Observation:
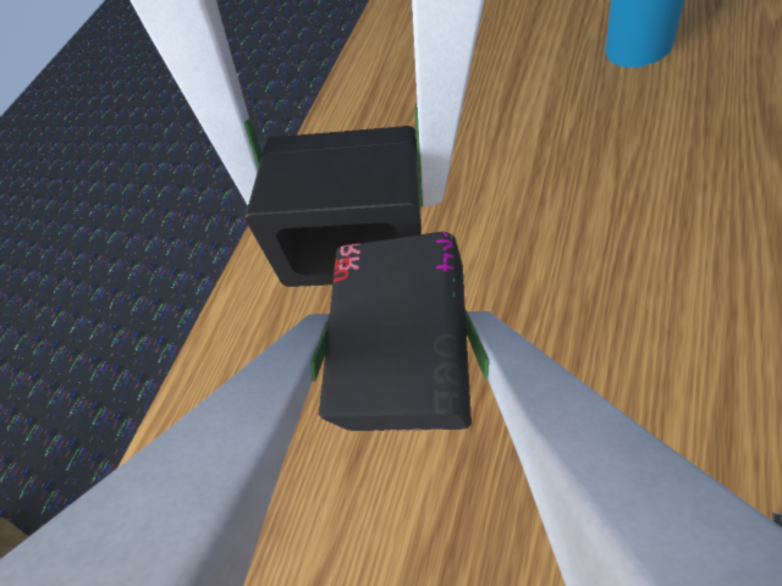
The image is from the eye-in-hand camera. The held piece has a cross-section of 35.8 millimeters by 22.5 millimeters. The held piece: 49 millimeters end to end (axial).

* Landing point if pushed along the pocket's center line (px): [400, 244]
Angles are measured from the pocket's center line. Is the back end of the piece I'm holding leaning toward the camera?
No.
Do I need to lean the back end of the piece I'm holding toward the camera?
Yes.
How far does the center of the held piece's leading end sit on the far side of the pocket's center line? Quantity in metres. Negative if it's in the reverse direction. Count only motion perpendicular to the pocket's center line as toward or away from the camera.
-0.0051
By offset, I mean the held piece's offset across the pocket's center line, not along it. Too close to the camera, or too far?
Too close.
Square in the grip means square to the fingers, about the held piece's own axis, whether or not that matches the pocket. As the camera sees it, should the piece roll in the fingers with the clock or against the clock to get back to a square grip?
with the clock
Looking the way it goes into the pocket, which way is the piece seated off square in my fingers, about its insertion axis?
Counterclockwise
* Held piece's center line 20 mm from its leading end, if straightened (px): [400, 313]
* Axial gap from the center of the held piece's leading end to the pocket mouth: 0.0052 m
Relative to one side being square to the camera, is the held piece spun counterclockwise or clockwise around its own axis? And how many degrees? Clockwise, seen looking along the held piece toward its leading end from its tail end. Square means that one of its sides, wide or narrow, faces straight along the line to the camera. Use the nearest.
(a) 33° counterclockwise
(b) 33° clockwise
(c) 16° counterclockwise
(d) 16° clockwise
c
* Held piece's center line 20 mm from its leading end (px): [399, 316]
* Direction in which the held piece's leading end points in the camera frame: [0.03, -0.89, 0.46]
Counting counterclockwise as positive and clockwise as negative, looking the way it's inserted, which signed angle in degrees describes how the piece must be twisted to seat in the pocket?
-10°
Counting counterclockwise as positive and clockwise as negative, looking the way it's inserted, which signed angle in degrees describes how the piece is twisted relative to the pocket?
10°
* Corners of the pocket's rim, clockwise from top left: [271, 229], [396, 221], [403, 270], [295, 276]
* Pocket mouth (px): [341, 251]
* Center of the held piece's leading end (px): [400, 257]
